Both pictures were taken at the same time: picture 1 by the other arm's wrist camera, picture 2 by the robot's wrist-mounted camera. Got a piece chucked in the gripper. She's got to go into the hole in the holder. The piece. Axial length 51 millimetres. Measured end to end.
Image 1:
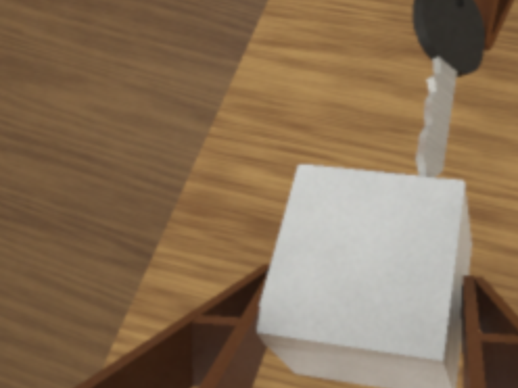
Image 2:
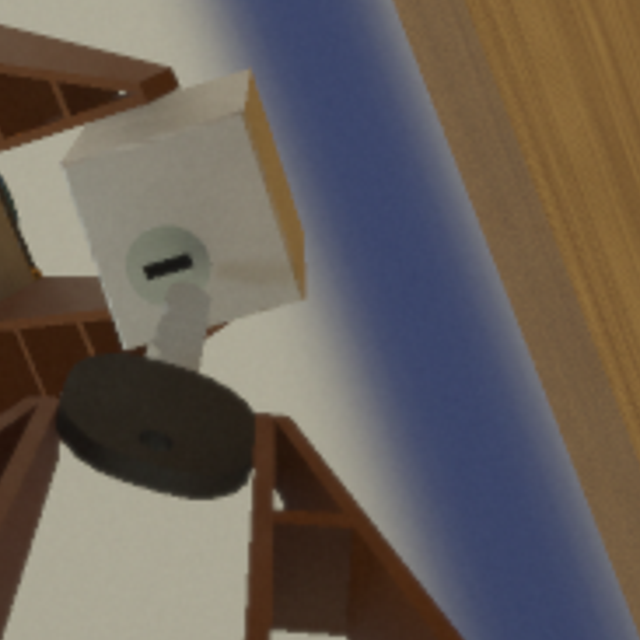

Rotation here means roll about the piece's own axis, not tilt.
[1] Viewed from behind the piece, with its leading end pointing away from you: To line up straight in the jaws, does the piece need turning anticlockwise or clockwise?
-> Anticlockwise
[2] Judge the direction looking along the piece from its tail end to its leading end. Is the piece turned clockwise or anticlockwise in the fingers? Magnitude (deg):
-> Clockwise, 13 degrees
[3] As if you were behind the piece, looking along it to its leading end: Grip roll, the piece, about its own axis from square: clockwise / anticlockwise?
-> Clockwise
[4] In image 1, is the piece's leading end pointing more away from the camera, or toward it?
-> Toward
